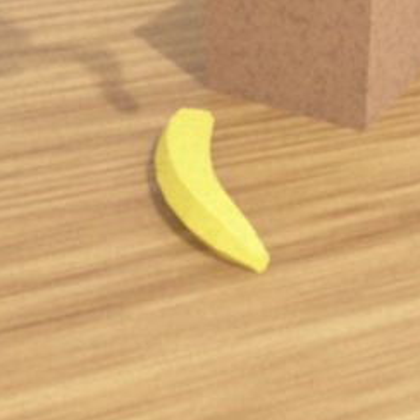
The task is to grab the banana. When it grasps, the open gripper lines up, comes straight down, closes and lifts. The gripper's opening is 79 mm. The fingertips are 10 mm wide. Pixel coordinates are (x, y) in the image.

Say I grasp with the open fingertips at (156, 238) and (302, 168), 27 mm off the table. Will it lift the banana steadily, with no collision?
No
